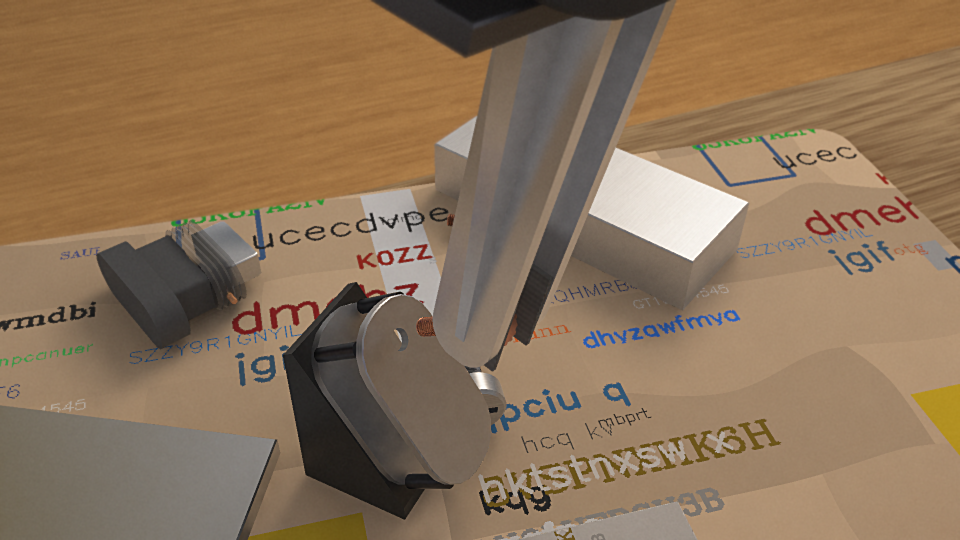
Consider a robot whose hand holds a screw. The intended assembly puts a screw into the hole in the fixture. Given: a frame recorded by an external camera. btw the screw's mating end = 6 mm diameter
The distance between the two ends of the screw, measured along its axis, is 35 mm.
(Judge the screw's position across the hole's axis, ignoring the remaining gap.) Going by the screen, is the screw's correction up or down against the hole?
The correction is down on the screen.
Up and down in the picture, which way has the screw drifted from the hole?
Up
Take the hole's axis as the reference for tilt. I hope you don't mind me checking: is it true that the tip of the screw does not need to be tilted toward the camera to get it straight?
No
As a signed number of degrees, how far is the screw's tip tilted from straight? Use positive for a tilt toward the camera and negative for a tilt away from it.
-11°
